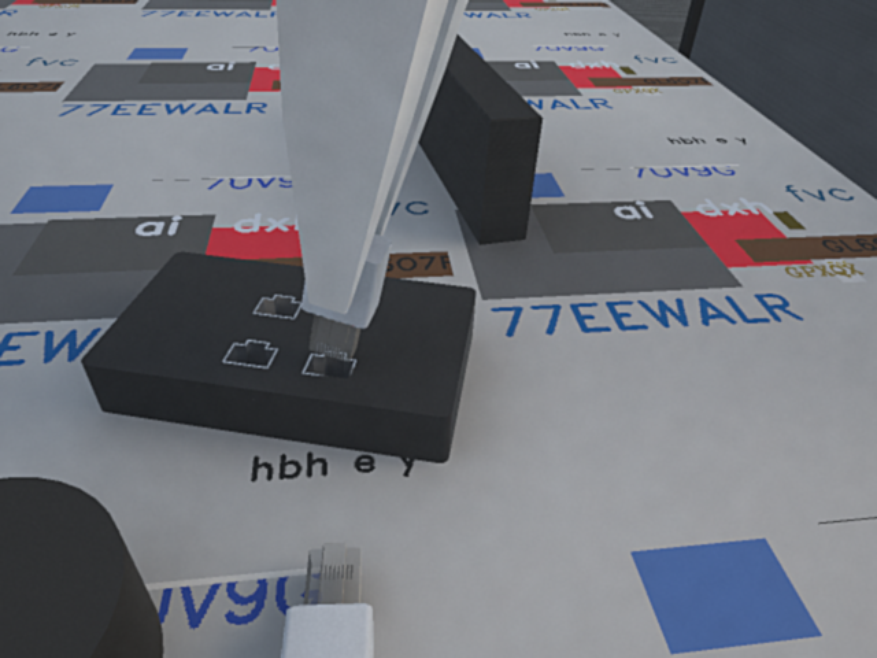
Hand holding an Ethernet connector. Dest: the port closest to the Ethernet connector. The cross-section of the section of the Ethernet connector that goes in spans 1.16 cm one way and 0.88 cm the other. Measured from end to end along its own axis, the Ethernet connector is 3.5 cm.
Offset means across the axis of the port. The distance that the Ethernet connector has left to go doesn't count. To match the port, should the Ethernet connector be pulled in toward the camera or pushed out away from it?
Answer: Pulled in
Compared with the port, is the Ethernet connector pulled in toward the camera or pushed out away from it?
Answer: Pushed out
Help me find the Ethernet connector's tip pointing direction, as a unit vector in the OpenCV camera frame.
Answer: [-0.23, 0.77, 0.60]
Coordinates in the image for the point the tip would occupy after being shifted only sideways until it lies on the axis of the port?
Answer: (328, 352)
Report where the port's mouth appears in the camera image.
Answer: (329, 366)
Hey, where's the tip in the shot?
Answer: (332, 349)
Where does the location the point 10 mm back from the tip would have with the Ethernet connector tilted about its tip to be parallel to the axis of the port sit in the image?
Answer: (330, 321)
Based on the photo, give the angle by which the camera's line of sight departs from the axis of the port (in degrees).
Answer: 48
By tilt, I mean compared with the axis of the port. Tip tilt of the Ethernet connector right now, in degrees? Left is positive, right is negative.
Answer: +12°
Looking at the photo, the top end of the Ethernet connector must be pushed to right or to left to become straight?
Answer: left
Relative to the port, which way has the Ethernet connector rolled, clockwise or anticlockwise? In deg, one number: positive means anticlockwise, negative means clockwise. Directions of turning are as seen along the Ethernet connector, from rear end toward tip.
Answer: -2
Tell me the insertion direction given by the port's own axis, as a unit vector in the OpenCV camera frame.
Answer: [-0.04, 0.77, 0.63]
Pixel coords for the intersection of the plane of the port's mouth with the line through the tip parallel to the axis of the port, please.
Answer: (334, 364)
